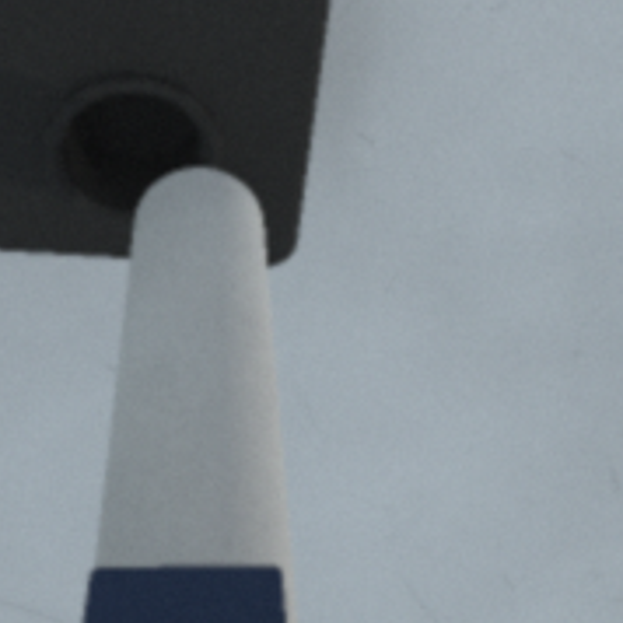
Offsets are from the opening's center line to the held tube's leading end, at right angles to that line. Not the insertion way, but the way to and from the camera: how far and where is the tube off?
2.0 mm too far from the camera

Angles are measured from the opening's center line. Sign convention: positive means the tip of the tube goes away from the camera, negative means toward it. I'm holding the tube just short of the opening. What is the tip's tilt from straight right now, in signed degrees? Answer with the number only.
11.4

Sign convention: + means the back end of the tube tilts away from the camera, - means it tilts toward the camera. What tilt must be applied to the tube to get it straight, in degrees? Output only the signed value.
+11.4

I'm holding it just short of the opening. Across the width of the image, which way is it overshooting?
To the right.

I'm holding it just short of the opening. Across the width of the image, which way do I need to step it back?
To the left.
